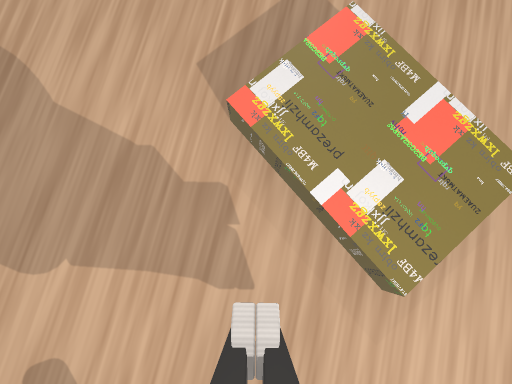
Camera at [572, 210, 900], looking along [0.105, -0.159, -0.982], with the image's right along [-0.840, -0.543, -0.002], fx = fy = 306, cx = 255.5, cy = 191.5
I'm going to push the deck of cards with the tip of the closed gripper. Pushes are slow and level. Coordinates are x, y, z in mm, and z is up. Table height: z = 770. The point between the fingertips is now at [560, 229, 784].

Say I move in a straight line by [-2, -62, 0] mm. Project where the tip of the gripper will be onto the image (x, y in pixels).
[346, 175]

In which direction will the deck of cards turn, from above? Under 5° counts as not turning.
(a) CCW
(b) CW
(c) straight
c
